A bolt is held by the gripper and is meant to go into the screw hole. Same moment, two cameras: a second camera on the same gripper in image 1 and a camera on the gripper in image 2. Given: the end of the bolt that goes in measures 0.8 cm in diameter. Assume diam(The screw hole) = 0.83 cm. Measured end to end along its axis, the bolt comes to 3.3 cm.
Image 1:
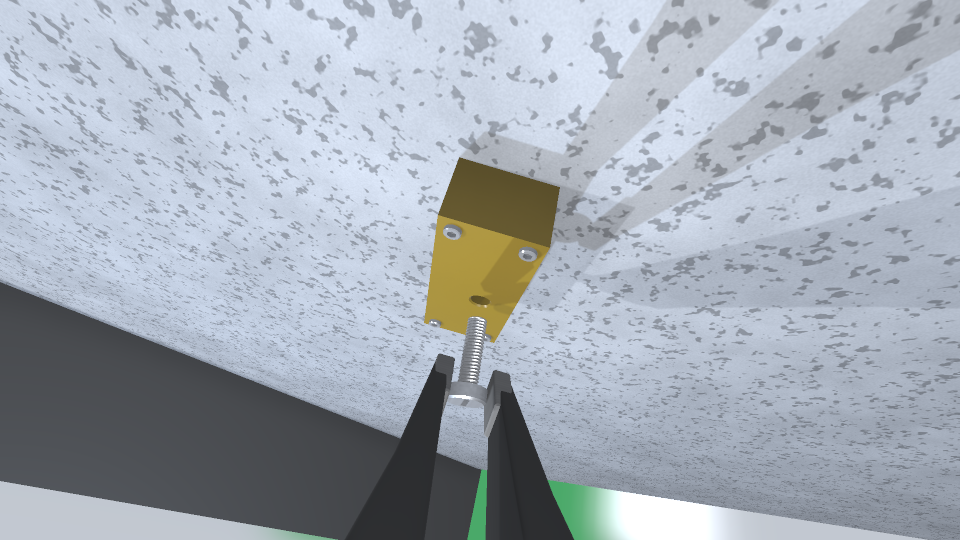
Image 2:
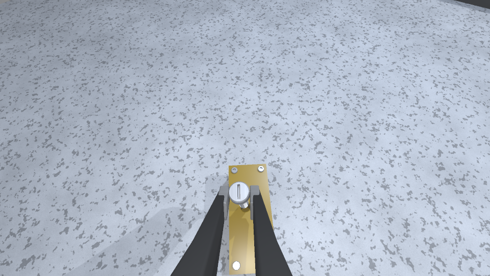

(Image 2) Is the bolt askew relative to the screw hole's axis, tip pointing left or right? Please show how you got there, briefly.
Tip at (243, 203)
30 mm back along its center line: (239, 192)
If it were straight, that would be at (243, 192)
The difference has a component of 3.8 px left
At about 1.41 px/mm, that's 3.8 / 1.41 = 2.7 mm
Its tail end leans asin(2.7 / 30) = 5° that way, so its tip points right
Final answer: right

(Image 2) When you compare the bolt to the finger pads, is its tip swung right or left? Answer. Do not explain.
right
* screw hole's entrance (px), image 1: (480, 301)
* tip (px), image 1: (477, 320)
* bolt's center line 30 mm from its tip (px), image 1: (466, 395)
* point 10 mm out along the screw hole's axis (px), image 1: (474, 323)
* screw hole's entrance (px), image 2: (245, 206)
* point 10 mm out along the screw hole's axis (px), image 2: (245, 203)
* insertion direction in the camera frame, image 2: [0.02, 0.53, 0.85]
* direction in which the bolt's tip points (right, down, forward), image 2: [0.11, 0.53, 0.84]
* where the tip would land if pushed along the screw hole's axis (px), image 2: (244, 206)
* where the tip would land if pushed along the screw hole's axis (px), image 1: (482, 302)
